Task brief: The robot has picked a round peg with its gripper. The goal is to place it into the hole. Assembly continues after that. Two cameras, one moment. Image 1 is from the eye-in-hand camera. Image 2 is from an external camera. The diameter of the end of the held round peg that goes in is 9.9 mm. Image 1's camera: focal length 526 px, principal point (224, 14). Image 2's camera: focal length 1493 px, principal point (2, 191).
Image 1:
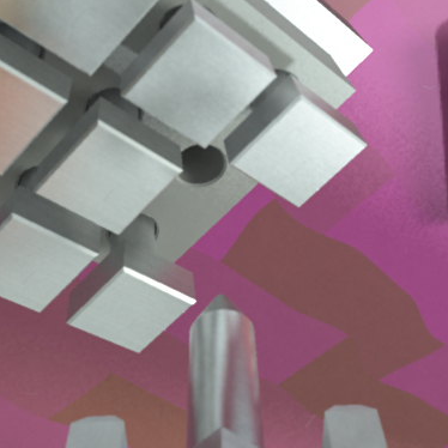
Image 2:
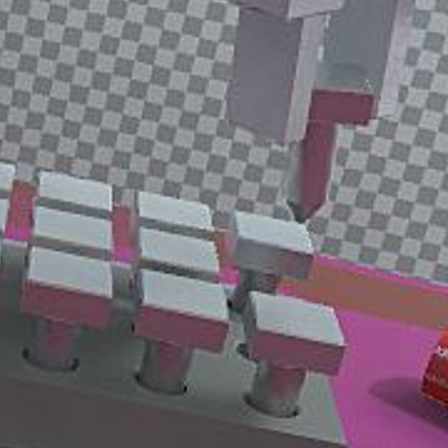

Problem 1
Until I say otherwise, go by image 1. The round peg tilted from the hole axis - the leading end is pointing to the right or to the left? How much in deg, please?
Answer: 7° right
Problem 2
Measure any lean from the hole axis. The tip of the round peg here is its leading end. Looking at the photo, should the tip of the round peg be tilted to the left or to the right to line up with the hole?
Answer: To the left.
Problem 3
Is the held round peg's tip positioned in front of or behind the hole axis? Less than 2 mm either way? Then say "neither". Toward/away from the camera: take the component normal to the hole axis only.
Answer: neither
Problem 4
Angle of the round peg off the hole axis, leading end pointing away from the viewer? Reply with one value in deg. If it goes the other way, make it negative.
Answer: 3
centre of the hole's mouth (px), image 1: (199, 166)
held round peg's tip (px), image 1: (221, 298)
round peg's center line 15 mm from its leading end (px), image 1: (223, 394)
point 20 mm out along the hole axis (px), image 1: (211, 238)
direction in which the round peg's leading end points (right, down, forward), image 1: [-0.03, -0.38, 0.93]
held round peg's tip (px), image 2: (300, 221)
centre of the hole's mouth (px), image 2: (260, 352)
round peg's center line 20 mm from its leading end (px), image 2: (314, 134)
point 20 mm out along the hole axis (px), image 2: (283, 271)
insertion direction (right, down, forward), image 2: [-0.19, 0.92, 0.35]
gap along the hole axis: 32.0 mm
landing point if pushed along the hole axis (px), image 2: (262, 353)
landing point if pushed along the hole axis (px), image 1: (200, 167)
